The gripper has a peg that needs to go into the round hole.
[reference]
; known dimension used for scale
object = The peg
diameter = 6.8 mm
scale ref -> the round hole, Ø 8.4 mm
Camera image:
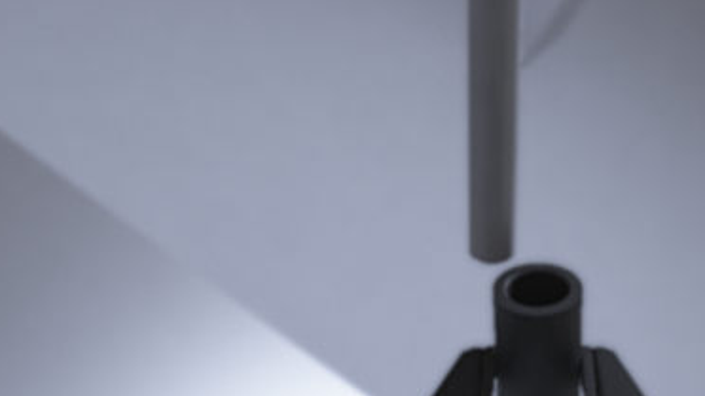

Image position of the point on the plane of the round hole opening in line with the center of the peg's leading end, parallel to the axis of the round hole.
(492, 256)
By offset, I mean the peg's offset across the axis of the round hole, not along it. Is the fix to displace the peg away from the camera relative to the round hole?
No
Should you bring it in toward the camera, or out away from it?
In toward the camera
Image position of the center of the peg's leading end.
(492, 253)
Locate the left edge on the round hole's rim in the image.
(506, 288)
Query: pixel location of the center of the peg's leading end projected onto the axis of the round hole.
(537, 284)
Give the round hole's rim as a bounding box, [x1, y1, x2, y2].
[506, 269, 568, 306]
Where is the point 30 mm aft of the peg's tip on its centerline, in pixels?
(494, 49)
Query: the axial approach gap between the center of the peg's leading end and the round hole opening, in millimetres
0.5 mm
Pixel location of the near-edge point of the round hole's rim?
(538, 306)
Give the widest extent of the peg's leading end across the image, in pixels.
41 px
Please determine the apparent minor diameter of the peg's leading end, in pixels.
22 px
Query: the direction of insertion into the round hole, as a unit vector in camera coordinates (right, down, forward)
[0.01, 0.86, 0.51]
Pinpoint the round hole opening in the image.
(537, 287)
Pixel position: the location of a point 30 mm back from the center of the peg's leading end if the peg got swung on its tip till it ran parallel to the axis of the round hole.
(483, 49)
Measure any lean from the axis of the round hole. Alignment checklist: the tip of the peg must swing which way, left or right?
right
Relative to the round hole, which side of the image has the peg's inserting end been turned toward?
Left
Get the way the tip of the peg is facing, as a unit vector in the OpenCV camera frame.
[-0.04, 0.86, 0.51]
